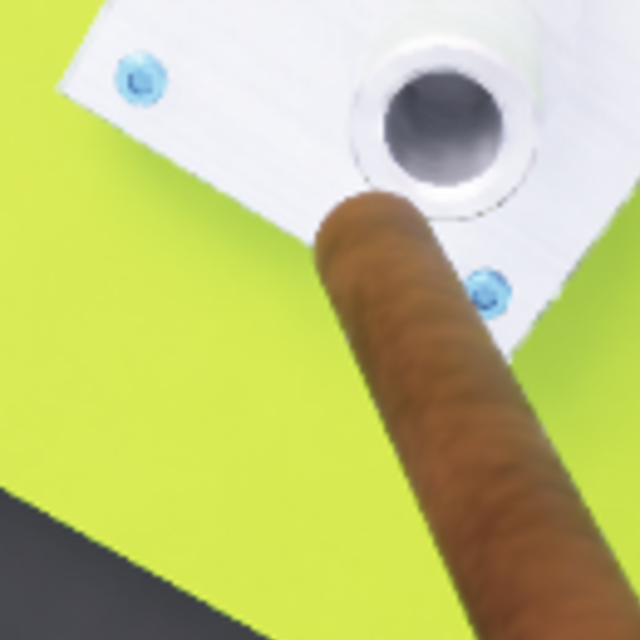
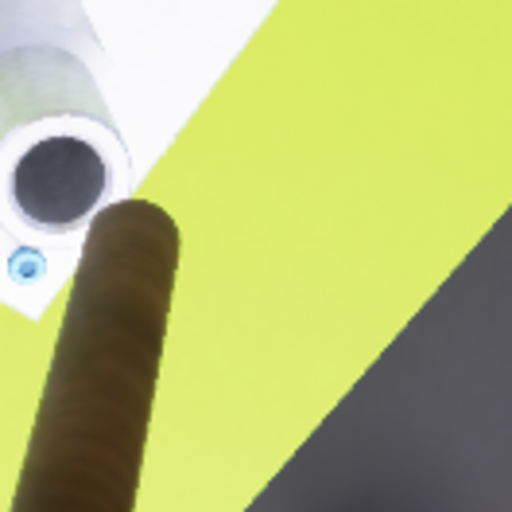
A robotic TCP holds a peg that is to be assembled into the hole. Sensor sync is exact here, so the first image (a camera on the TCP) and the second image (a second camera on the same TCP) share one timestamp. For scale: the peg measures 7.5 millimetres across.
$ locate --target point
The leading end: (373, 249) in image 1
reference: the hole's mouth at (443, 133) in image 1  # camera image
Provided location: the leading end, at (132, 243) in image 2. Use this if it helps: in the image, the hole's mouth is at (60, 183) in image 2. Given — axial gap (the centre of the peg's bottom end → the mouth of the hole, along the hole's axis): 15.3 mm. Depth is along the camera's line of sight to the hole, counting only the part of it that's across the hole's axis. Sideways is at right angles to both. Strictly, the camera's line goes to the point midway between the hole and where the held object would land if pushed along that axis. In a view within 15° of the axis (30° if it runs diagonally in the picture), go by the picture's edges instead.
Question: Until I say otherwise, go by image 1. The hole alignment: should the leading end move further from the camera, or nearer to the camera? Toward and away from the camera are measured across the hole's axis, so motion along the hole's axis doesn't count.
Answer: Nearer
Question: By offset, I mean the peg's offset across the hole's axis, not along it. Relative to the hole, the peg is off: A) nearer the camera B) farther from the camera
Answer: B
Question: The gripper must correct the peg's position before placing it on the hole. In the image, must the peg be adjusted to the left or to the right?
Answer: To the right
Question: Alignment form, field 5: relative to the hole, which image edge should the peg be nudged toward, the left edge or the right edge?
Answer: Right edge
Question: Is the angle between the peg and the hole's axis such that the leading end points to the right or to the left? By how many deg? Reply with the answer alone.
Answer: 16 deg left
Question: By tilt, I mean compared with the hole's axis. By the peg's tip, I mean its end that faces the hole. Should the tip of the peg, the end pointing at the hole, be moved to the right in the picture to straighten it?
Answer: Yes
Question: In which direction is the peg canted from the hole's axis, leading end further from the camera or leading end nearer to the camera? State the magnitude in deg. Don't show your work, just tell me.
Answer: 4 deg further
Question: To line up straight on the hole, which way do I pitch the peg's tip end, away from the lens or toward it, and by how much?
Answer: Toward the lens, 4°
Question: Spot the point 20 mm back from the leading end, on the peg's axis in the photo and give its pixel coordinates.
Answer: (443, 391)
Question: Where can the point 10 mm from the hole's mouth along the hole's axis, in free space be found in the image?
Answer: (432, 193)
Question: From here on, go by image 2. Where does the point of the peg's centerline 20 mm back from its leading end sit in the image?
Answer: (104, 368)
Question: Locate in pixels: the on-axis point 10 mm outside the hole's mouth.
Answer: (79, 233)
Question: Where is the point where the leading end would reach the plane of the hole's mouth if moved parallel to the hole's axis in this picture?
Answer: (99, 166)
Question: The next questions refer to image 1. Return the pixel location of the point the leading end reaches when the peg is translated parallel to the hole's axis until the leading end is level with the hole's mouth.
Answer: (393, 154)
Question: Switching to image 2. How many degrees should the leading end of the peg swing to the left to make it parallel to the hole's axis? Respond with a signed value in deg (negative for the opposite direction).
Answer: 15
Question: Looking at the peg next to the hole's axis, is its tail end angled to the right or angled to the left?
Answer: Left
